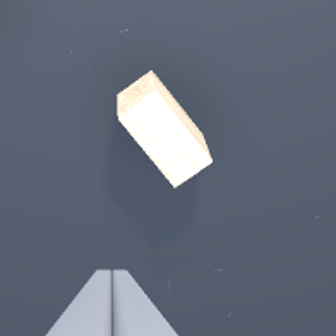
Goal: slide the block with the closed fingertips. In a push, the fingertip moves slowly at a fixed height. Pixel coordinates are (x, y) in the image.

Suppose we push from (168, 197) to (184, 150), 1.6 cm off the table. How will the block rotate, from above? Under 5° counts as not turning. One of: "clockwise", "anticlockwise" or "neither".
anticlockwise
